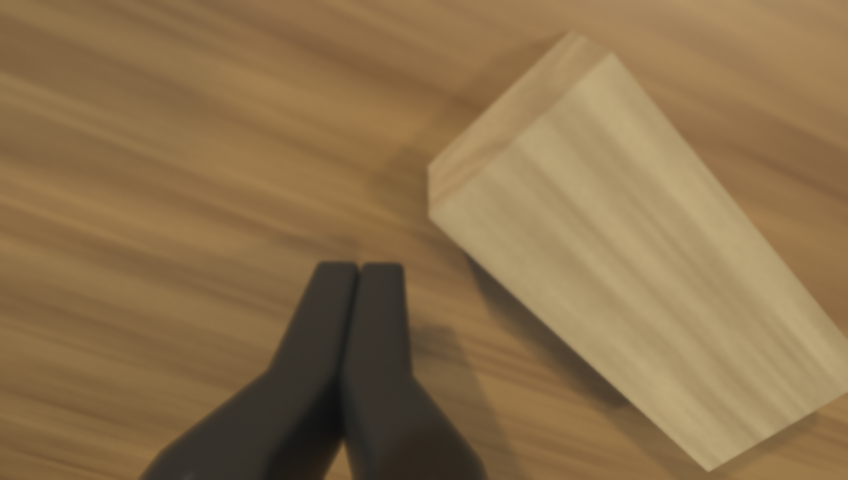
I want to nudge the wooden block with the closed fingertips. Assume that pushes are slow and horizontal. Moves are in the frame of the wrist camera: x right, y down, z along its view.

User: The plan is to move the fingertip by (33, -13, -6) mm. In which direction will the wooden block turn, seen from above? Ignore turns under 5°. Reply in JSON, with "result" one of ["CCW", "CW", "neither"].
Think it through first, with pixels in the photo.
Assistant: The push goes from (361, 299) to (550, 229).
In the photo, it goes mostly right.
The center of mass is at (645, 267). Projected to the push's height, it's at (656, 283).
The push's line passes above the center of mass.
Pushing right, above the center of mass, turns it clockwise.
Answer: {"result": "CW"}
